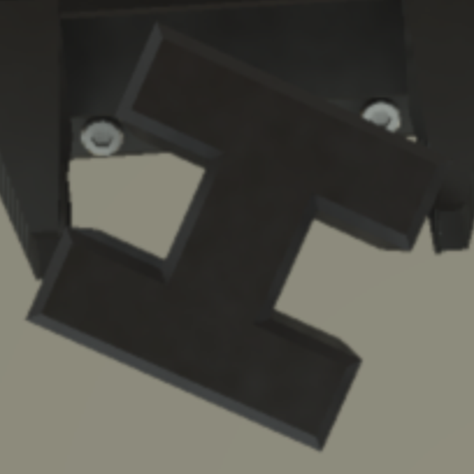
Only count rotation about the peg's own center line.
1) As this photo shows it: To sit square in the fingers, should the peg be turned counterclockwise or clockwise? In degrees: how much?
Counterclockwise, 29 degrees

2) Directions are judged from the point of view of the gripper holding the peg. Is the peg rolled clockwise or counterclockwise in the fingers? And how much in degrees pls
Counterclockwise, 29 degrees
